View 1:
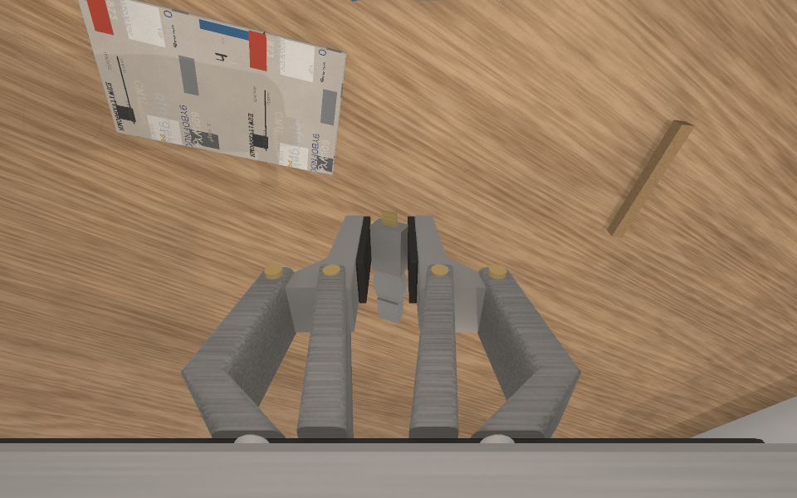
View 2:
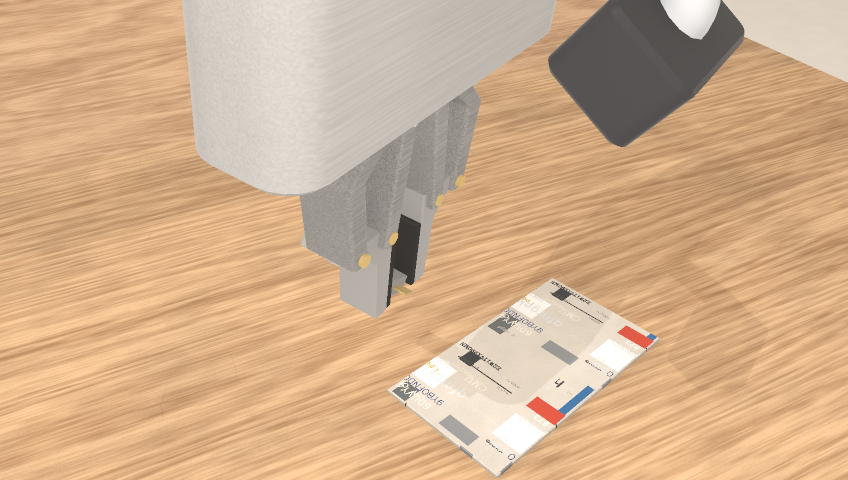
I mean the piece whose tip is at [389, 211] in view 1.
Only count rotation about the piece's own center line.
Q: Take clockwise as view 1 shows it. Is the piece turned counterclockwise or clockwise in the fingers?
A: clockwise
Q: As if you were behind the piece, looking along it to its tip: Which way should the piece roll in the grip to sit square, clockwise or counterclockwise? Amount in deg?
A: clockwise, 25.3 deg
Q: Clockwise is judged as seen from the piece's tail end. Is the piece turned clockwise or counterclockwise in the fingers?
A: counterclockwise
